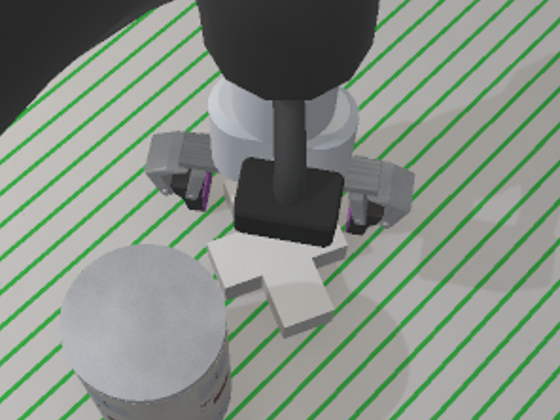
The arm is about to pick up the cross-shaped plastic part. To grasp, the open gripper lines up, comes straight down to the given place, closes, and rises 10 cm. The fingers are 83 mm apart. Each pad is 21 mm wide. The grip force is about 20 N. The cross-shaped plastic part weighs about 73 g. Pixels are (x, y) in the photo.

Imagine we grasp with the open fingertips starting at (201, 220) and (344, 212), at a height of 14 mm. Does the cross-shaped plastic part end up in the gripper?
Yes.
